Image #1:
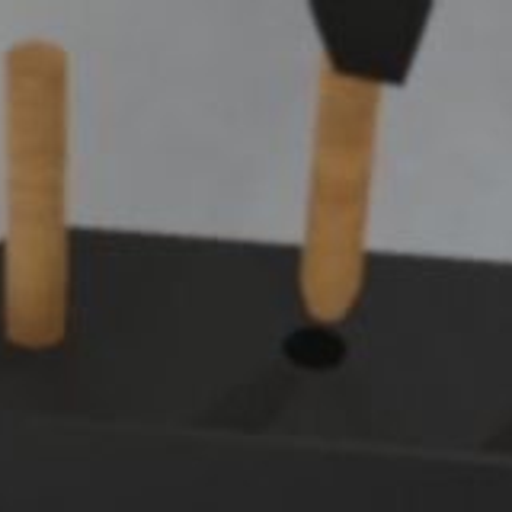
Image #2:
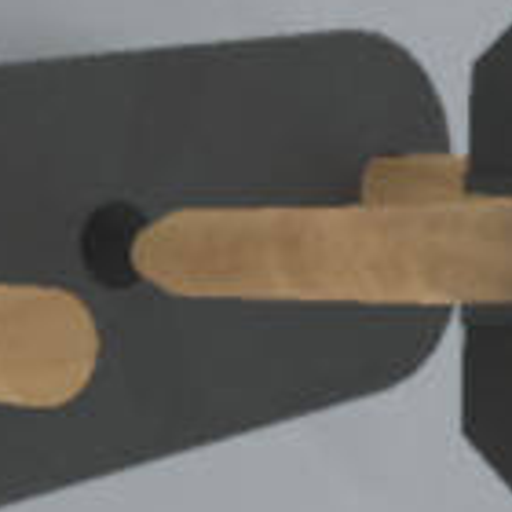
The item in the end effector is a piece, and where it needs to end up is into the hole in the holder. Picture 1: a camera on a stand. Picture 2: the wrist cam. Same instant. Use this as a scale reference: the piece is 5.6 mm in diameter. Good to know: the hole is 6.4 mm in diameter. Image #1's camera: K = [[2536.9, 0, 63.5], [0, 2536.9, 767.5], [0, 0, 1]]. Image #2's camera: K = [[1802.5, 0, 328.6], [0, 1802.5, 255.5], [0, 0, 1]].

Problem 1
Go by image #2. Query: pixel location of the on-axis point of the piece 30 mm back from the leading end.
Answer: (486, 254)
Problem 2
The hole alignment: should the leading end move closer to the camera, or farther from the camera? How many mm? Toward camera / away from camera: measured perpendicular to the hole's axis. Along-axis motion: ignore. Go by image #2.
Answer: Farther, 0.7 mm
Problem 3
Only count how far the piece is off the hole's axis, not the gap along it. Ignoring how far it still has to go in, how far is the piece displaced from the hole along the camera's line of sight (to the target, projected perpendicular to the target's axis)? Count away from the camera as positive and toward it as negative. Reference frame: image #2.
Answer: -0.7 mm
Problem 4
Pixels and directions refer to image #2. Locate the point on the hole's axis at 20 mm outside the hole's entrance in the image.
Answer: (311, 251)
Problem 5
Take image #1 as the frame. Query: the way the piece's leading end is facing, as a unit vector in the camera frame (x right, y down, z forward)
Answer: [0.00, 0.62, 0.79]
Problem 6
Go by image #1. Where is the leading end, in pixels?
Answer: (327, 308)
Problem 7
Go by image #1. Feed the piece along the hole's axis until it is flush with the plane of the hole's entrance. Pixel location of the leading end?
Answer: (322, 346)
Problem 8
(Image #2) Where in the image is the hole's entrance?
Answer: (117, 245)
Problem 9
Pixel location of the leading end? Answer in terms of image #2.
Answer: (152, 252)
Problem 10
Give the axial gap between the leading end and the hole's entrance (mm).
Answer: 4.8 mm
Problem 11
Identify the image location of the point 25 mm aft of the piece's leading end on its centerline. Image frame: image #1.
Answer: (349, 94)
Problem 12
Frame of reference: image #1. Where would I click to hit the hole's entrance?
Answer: (314, 348)
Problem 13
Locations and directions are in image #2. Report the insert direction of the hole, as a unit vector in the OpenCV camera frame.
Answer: [-0.69, -0.02, 0.73]
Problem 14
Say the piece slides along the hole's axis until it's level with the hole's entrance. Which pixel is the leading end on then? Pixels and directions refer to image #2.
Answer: (109, 251)
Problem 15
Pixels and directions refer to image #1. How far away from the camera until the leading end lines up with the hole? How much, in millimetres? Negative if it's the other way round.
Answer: -0.4
